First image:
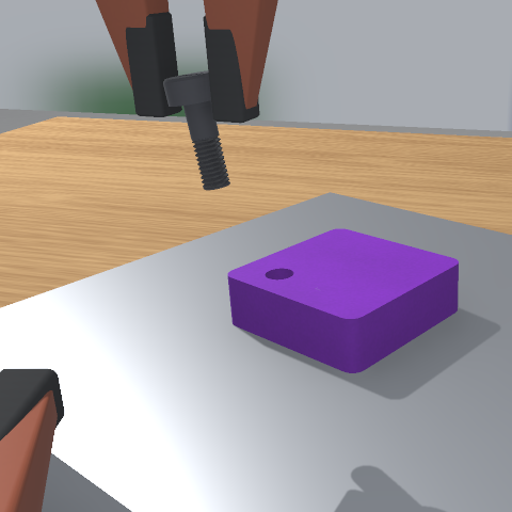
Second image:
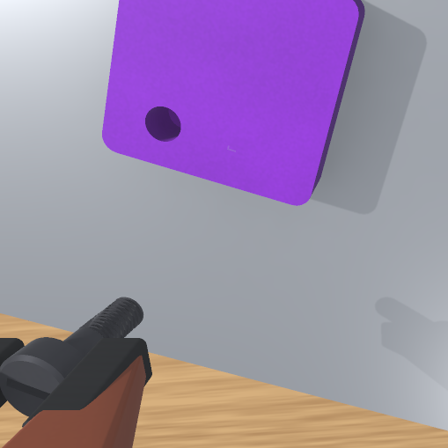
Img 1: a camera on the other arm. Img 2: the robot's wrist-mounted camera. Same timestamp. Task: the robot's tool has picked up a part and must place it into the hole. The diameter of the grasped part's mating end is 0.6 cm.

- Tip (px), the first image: (217, 186)
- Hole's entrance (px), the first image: (279, 273)
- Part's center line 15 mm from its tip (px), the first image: (200, 116)
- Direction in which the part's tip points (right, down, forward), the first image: [0.16, 0.94, 0.31]
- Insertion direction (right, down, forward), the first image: [0.02, 0.93, 0.36]
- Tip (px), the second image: (129, 311)
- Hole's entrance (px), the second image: (163, 124)
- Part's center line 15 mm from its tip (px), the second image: (72, 357)
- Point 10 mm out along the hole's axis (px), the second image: (142, 134)
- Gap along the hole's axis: 31.5 mm
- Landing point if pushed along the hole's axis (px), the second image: (190, 243)
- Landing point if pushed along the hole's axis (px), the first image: (230, 319)

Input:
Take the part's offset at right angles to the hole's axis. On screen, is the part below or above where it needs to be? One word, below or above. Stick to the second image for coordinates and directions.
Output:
below

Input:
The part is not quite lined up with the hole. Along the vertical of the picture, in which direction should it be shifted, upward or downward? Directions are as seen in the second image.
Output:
Upward

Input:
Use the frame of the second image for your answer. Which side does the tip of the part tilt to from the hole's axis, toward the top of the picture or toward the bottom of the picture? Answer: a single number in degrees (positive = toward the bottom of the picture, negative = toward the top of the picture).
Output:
0

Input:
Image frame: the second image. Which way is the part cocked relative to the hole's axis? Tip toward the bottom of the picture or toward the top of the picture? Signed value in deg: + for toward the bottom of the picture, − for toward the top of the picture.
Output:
0

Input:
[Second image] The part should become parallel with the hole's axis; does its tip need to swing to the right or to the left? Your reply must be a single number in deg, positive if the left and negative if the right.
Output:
9

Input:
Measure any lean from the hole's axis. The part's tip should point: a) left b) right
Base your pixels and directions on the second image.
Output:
a

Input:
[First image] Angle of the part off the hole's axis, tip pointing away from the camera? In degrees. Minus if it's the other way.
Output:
-4

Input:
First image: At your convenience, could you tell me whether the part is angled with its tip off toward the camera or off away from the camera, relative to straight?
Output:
Toward
